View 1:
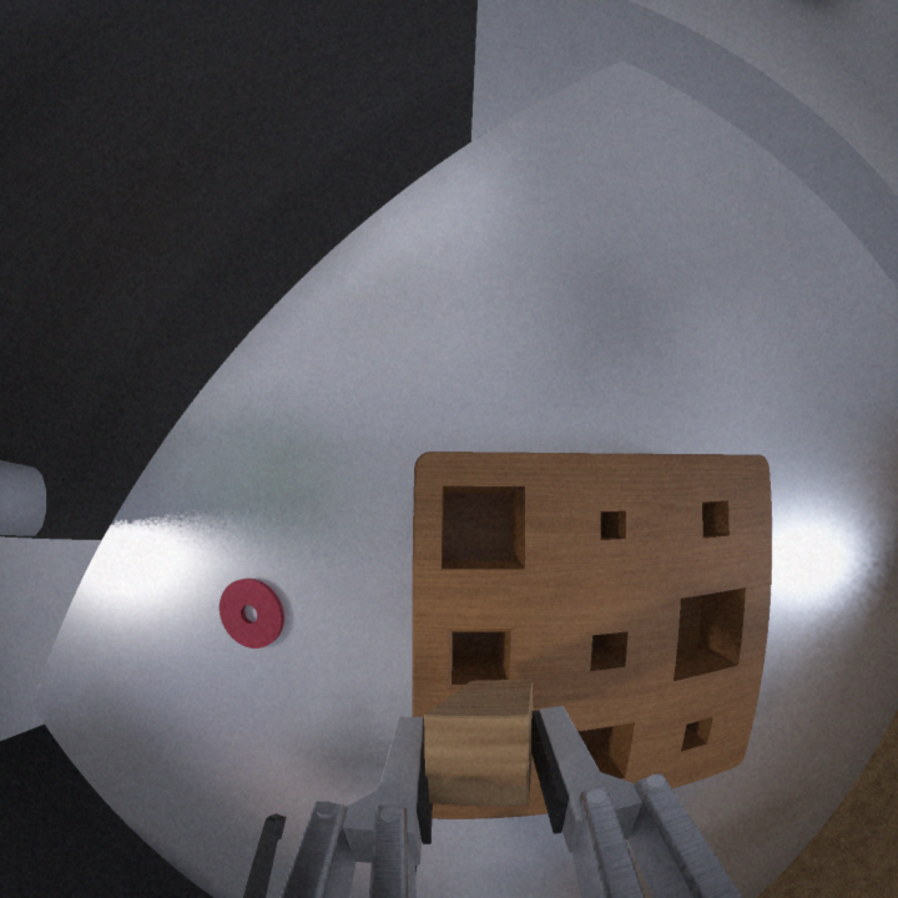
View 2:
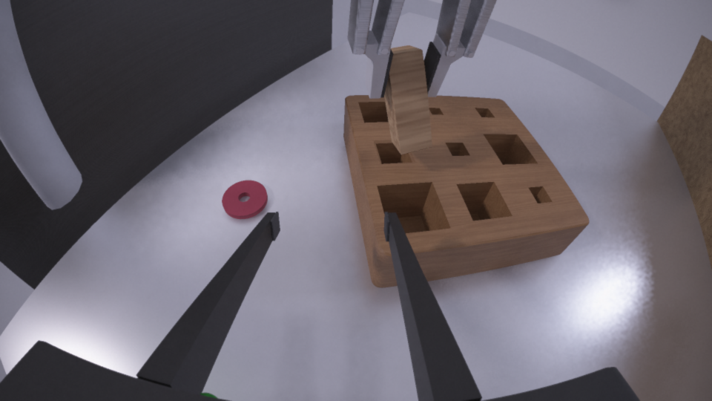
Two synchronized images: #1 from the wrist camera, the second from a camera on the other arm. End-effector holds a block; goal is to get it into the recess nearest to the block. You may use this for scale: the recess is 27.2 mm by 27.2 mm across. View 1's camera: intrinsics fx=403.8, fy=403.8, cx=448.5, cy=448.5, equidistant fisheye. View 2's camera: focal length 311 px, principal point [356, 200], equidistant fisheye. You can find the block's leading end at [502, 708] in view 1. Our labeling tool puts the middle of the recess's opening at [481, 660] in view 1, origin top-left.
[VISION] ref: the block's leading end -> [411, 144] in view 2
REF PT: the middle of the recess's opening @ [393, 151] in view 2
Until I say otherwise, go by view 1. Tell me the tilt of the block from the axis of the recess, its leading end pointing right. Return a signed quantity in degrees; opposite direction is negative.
+8

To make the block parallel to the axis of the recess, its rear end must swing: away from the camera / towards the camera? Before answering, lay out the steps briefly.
Leading end at [502, 708]
50 mm back along its center line: [488, 737]
If it were straight, that would be at [520, 771]
The difference has a component of 36.6 px towards the camera
At about 2.44 px/mm, that's 36.6 / 2.44 = 15.0 mm
Its rear end leans asin(15.0 / 50) = 17° that way, so its leading end points away from the camera
So: Away

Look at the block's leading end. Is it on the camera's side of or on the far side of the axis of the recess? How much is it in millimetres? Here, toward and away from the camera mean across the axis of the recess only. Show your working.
View 1: leading end at [502, 708], recess at [481, 660]
View 2: leading end at [411, 144], recess at [393, 151]
Let g be the gap along the axis, d the offset away from view 1's camera, and s the offset to the right in view 1
s ≈ 3.5 mm
In view 1 it looks 23.3 mm out along the axis: 0.34 g + 0.94 d - 0.02 s = 23.3
In view 2 it looks 8.0 mm out along the axis: 0.77 g - 0.52 d + 0.36 s = 8.0
Solving: g = 20.5 mm, d = 17.4 mm
So: 17.4 mm to the far side

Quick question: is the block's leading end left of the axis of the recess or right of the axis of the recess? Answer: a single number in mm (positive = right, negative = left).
+3.5
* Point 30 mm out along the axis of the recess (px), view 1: [487, 684]
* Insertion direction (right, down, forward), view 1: [0.00, 0.18, 0.98]
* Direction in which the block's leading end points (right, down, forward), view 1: [0.21, 0.43, 0.88]
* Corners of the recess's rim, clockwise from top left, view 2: [375, 141], [404, 140], [412, 160], [382, 162]
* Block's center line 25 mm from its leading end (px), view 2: [407, 115]
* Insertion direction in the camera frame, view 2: [-0.06, 0.65, 0.76]
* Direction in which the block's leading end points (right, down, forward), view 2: [0.19, 0.79, 0.59]
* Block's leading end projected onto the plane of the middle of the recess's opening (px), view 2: [407, 162]
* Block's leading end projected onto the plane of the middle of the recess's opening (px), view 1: [497, 690]

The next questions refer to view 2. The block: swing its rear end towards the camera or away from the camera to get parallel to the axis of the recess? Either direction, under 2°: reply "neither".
Towards

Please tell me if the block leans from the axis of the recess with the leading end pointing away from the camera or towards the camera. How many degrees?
10° towards
